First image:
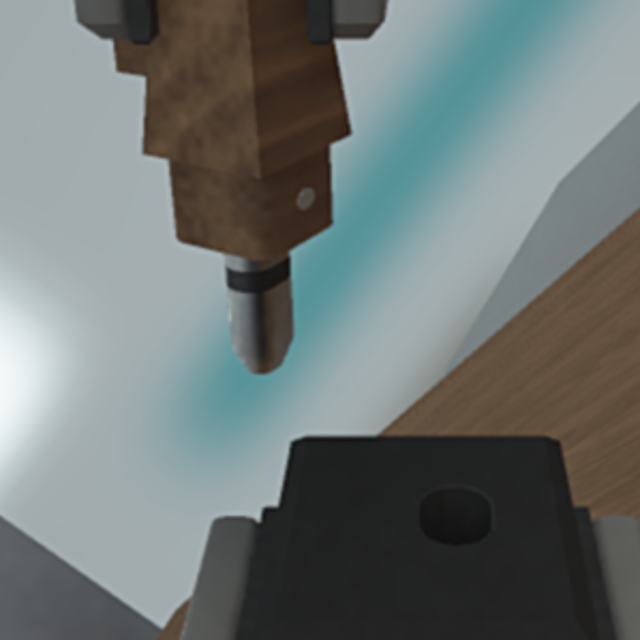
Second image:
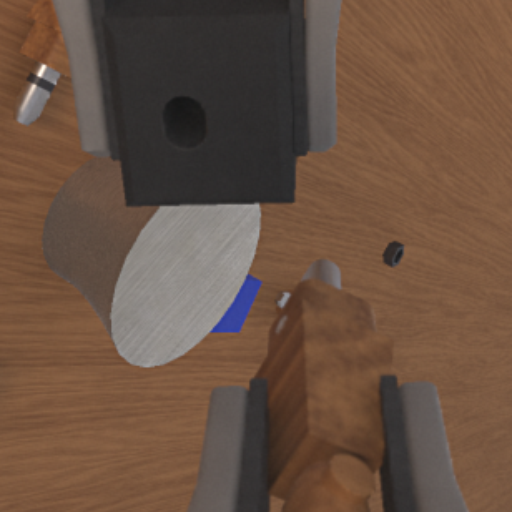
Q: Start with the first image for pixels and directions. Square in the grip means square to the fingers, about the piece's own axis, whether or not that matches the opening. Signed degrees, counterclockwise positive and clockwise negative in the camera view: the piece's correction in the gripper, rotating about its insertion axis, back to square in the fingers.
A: 29°
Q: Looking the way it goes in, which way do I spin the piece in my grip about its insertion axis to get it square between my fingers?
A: Counterclockwise
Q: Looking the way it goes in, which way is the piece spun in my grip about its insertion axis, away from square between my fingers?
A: Clockwise
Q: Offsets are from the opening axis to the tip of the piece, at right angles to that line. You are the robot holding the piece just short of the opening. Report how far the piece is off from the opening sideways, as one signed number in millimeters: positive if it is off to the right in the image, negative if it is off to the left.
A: -19 mm
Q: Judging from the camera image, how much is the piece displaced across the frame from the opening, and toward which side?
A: 19 mm toward the left
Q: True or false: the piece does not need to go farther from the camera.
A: True
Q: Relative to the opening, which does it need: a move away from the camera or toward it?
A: toward
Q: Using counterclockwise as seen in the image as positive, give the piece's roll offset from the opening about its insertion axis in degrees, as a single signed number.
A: -29
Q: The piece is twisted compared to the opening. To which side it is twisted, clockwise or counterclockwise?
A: Clockwise
